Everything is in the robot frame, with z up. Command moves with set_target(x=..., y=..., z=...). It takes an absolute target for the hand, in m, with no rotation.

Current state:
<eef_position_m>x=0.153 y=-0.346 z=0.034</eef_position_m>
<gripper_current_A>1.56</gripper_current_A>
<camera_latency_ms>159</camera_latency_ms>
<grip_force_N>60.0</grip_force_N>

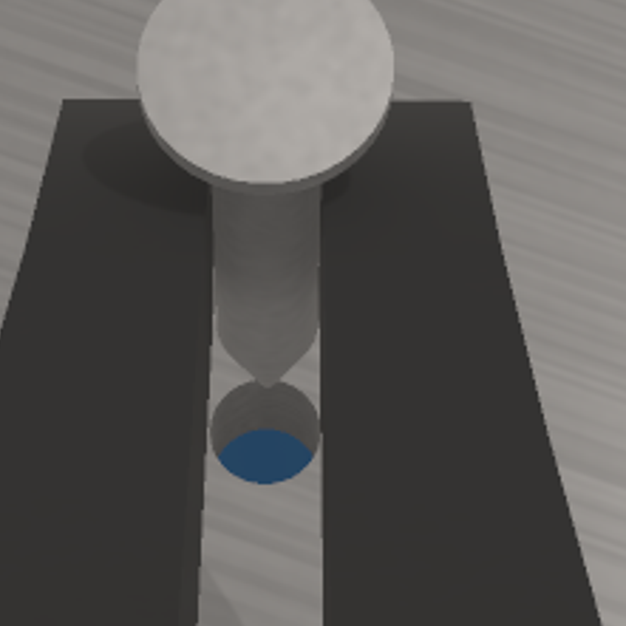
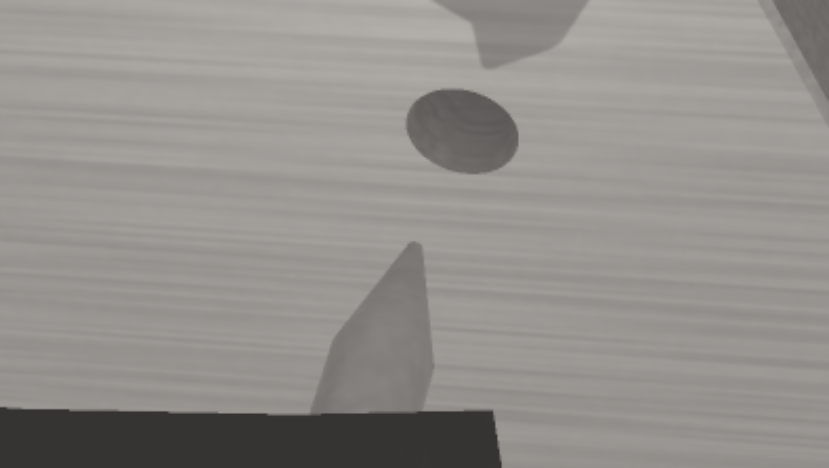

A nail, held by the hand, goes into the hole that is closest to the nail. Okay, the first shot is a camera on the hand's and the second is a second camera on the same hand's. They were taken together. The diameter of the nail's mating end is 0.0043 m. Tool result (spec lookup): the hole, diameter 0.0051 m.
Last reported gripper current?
1.56 A
